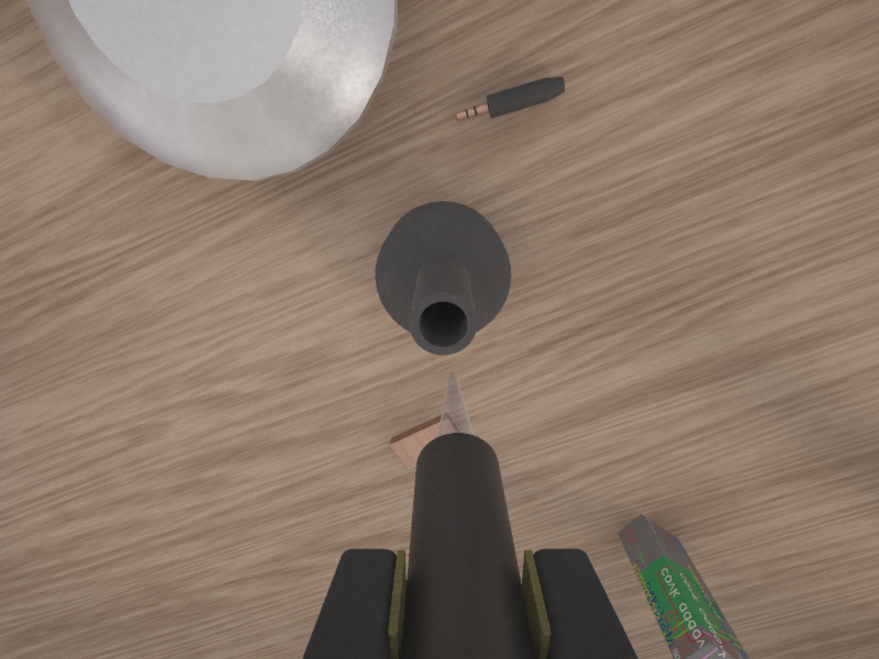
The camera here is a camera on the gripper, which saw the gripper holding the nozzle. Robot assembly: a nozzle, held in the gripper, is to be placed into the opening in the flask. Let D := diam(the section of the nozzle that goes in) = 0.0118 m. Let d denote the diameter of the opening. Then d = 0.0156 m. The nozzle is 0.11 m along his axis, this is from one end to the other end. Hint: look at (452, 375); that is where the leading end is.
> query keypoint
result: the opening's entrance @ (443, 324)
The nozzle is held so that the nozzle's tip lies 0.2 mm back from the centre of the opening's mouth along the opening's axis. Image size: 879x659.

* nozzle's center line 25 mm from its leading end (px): (454, 413)
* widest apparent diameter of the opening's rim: 49 px
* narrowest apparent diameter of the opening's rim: 45 px
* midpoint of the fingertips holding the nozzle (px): (463, 589)
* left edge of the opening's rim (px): (418, 325)
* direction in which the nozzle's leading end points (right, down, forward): [0.00, -0.35, 0.94]
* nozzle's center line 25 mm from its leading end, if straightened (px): (454, 416)
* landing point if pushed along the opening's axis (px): (452, 375)
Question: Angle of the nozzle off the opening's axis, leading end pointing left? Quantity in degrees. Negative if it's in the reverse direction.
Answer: +0.2
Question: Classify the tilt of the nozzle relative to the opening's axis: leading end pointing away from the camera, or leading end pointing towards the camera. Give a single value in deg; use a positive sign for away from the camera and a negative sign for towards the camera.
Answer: +2.0
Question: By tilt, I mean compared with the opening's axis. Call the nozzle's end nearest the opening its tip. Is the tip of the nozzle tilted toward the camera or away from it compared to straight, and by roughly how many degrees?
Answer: Away from the camera, 2.0°
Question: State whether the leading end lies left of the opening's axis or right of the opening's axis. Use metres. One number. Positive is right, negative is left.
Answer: +0.0027
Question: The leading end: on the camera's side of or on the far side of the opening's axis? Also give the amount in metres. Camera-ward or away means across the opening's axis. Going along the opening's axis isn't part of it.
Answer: 0.0182 m to the far side
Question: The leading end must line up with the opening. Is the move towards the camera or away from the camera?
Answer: towards
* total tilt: 2.0°
